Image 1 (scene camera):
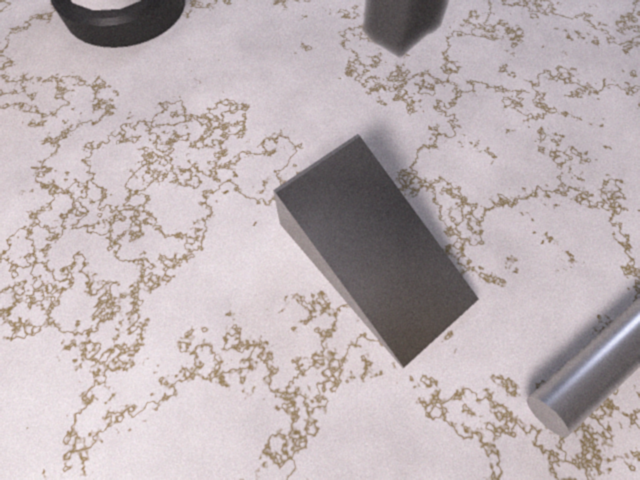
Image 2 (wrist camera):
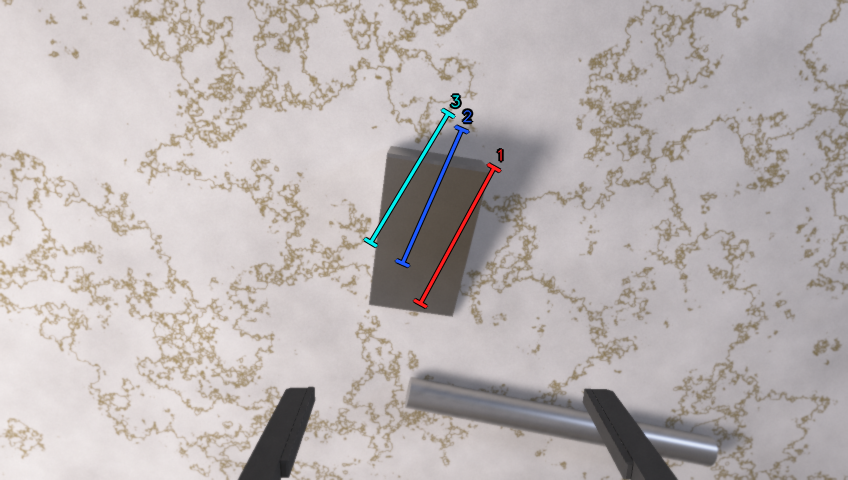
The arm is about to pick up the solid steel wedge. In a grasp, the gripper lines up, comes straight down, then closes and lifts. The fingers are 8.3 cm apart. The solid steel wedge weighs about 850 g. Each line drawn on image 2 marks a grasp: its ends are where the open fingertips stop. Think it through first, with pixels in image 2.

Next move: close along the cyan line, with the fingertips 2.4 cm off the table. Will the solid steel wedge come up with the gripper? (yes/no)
Open fingertips: (370, 242) and (448, 113)
Way in: clear.
The fingers overlap it by 1.3 cm from their tips.
They meet a corner or a slope.
That's too steep for friction to hold.
Answer: no
